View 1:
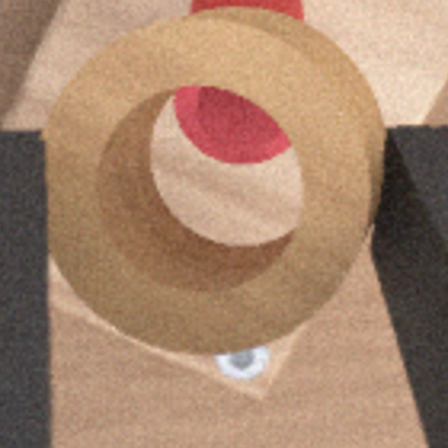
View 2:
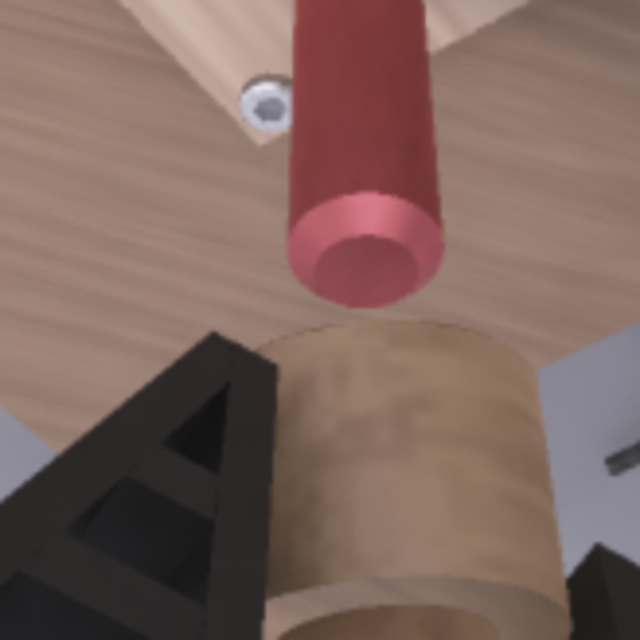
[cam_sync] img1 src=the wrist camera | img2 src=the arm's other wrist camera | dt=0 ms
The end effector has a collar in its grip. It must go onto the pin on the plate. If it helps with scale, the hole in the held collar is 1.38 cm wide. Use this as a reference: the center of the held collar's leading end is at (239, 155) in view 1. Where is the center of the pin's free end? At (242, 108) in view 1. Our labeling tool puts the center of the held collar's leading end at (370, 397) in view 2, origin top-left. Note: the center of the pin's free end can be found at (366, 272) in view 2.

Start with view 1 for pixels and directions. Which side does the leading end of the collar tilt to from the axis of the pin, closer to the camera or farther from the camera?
farther

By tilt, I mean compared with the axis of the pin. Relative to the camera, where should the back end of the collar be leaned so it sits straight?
Away from the camera

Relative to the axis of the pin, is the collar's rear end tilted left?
yes
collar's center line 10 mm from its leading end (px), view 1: (213, 177)
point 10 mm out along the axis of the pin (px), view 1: (239, 150)
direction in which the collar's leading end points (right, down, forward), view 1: [0.32, -0.02, 0.95]
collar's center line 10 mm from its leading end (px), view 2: (379, 556)
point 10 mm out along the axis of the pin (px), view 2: (369, 388)
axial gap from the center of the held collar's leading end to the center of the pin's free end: 10.8 mm
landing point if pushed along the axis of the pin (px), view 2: (367, 271)
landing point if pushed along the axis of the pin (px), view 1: (242, 109)
